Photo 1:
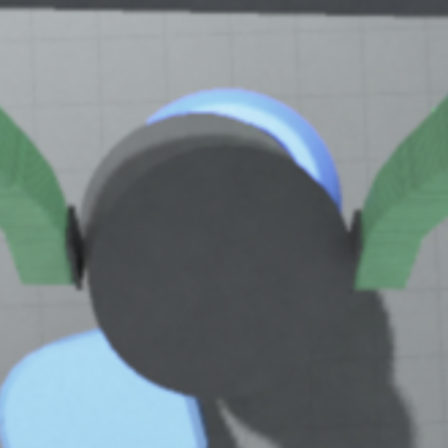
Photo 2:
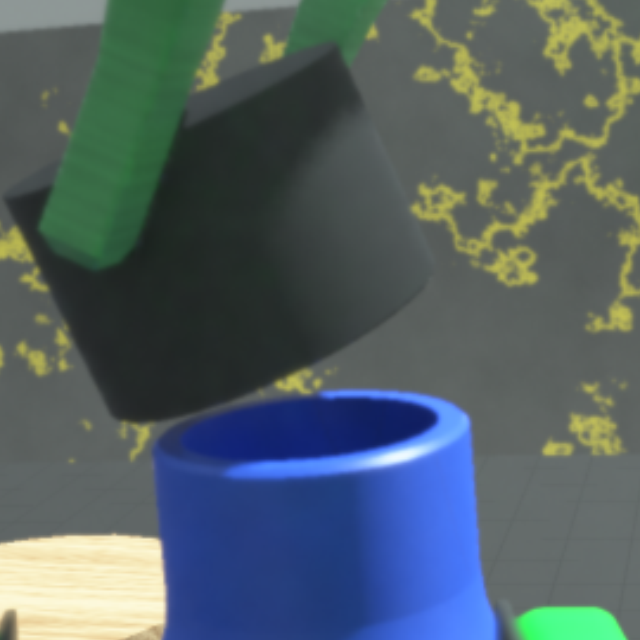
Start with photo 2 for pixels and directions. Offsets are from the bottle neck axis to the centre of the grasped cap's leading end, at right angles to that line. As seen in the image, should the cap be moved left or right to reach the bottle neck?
Right
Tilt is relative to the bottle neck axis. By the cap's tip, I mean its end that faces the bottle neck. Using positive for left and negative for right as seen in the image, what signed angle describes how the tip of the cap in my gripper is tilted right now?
-20°
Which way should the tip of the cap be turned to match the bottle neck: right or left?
Left
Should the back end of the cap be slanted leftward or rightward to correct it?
It should be slanted rightward.
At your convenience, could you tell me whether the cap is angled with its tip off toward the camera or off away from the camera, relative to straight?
Away
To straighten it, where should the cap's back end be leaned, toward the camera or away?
It should be leaned away from the camera.
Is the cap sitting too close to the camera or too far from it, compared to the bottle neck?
Too far
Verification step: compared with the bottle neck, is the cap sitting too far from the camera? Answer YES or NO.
YES
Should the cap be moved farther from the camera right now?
No
